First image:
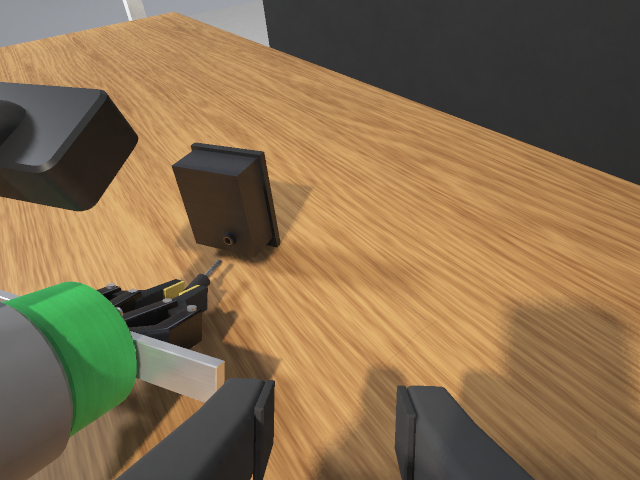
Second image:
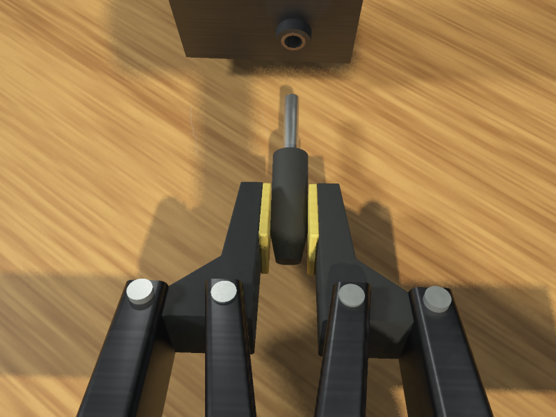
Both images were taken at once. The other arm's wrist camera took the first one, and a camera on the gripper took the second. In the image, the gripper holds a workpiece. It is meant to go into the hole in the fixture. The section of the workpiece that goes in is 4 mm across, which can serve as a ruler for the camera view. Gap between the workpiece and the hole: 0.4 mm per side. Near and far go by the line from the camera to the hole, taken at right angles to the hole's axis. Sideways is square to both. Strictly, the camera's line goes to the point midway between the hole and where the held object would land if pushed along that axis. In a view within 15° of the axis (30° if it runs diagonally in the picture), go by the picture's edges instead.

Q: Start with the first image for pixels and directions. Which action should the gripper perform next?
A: Swing the workpiece's tail end 2 degrees farther from the camera, pivoting on its tip. Shift the workpiece 5.7 mm left and 5.6 mm closer to the camera. Then slide it straight in.
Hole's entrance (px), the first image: (227, 240)
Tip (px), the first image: (220, 261)
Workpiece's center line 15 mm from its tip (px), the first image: (206, 276)
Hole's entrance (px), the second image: (293, 41)
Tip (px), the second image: (291, 96)
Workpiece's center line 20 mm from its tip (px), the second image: (290, 163)
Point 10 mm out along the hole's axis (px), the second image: (291, 73)
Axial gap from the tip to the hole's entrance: 11.3 mm
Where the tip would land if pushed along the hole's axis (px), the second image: (293, 61)
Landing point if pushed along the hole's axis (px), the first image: (230, 250)
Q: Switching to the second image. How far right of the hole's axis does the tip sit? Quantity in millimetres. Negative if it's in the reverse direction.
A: 0.4
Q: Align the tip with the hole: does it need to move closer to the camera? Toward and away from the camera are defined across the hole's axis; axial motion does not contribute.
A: Yes
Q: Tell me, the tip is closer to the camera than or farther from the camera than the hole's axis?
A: Farther
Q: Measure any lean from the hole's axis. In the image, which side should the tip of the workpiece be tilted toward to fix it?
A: Right
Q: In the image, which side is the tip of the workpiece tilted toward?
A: Left
